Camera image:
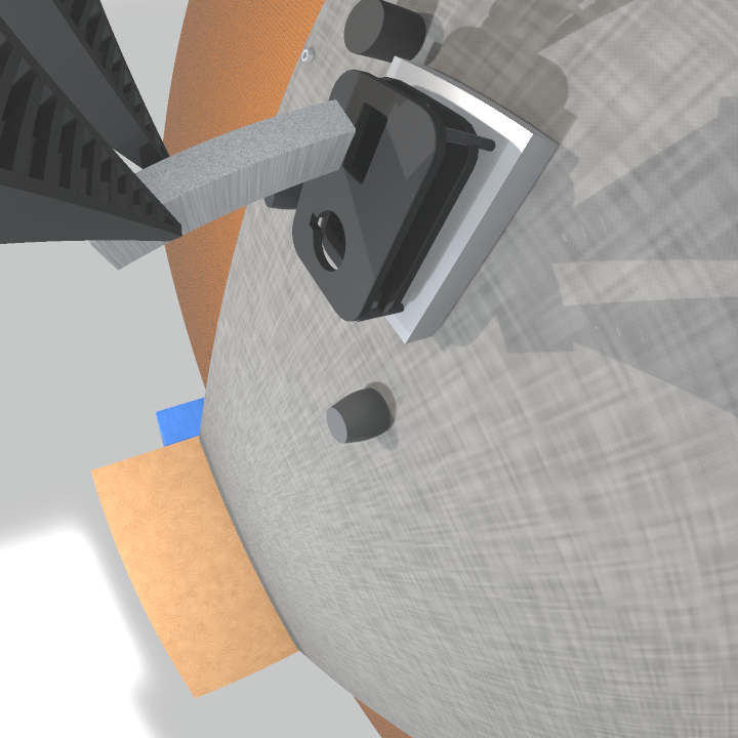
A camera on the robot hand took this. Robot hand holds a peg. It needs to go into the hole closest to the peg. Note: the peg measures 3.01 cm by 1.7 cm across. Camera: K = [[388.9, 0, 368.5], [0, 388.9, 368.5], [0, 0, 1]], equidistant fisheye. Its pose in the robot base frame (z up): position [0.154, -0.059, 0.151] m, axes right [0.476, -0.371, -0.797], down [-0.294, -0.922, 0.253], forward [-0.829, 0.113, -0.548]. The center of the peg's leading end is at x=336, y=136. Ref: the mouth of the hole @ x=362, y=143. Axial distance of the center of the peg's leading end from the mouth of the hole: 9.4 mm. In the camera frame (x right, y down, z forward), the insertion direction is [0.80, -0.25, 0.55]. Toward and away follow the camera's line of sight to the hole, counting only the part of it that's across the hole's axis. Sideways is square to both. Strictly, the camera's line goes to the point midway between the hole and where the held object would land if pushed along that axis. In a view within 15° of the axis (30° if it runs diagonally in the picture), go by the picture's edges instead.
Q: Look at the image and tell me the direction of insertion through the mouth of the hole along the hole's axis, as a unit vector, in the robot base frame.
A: [0.00, 0.00, -1.00]

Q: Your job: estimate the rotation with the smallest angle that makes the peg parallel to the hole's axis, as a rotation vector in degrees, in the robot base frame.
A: [-9, 18, 0]

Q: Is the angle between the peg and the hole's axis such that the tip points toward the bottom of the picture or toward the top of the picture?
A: up

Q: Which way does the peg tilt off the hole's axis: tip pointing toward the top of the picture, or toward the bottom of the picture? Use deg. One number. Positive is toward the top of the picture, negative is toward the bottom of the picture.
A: 20

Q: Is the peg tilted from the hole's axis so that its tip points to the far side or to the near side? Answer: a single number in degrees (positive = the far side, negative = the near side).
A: -5

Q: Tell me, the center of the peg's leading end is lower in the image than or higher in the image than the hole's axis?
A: higher

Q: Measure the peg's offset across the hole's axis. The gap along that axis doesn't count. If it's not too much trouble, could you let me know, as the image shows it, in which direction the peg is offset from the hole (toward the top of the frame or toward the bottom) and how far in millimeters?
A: Toward the top of the frame, 2 mm

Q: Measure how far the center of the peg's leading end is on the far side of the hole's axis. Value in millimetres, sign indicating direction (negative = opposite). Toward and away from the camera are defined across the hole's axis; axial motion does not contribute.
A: 5

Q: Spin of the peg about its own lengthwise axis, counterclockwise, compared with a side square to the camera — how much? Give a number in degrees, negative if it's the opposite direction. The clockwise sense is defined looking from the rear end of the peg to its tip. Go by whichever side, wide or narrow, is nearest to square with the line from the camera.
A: 30

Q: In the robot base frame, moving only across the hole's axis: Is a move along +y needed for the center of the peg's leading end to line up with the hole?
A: no

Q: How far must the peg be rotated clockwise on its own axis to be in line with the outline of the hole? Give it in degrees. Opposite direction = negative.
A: -27

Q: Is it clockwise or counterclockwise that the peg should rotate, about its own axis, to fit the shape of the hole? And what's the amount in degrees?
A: 27° counterclockwise

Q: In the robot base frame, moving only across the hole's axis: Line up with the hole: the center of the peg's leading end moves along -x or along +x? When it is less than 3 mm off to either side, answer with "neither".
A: neither
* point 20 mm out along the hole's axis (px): x=319, y=139
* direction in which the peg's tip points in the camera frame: [0.84, -0.48, 0.27]
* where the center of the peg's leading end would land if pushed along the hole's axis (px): x=356, y=138
